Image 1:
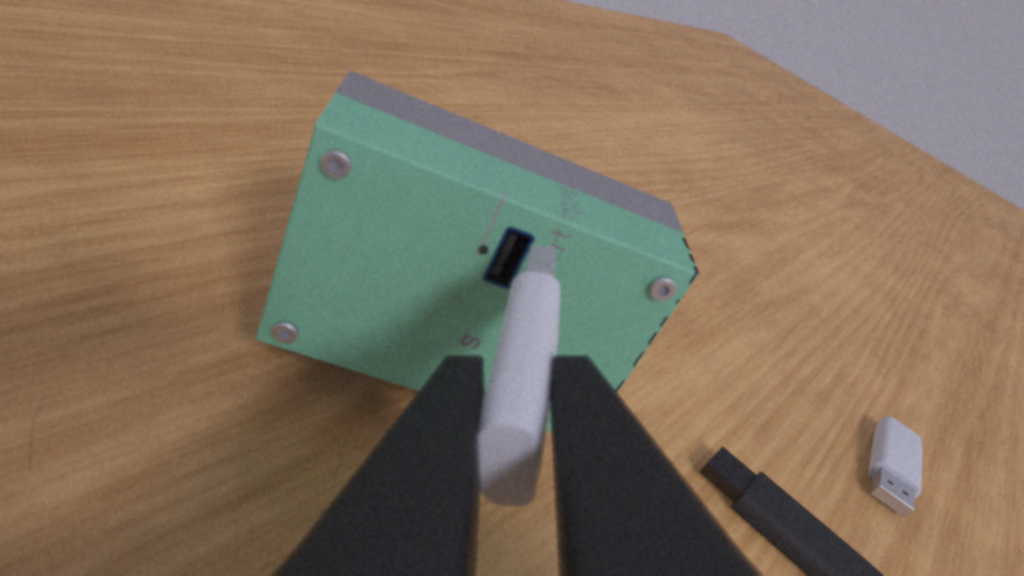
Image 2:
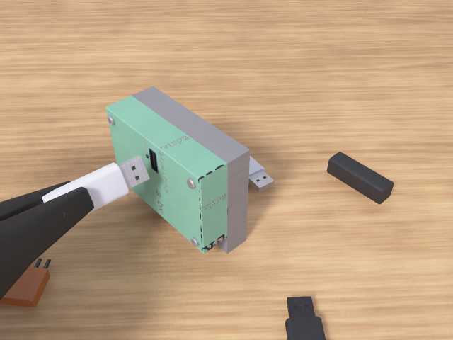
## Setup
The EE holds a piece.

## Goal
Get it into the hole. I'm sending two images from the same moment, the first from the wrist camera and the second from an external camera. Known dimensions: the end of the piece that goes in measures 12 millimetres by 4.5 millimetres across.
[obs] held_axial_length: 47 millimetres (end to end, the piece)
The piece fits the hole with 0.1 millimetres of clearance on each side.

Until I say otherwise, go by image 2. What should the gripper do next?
Tilt the piece's tail end 2.5° toward the bottom of the picture and 6.7° to the near side, pivoting on its tip. Twist it 23.4° clockwise, as seen from its tail end. Shift the piece 7 mm to the far side. Then guide it straight in.

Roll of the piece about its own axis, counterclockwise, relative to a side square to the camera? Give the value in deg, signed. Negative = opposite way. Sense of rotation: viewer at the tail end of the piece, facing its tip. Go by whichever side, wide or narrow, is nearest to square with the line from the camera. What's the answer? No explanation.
-19.9
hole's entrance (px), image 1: (508, 258)
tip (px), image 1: (542, 273)
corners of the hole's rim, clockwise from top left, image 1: (509, 228), (532, 237), (507, 286), (485, 278)
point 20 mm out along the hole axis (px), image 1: (507, 318)
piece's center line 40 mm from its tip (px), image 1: (514, 427)
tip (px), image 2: (144, 166)
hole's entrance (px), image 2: (153, 161)
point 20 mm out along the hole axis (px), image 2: (119, 179)
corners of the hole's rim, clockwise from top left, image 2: (149, 149), (155, 153), (157, 172), (152, 167)
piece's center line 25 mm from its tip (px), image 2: (96, 190)
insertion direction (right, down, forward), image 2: [0.73, -0.45, 0.51]
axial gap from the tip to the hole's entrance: 9 mm
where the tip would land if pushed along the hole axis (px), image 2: (158, 159)
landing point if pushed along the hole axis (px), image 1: (541, 249)
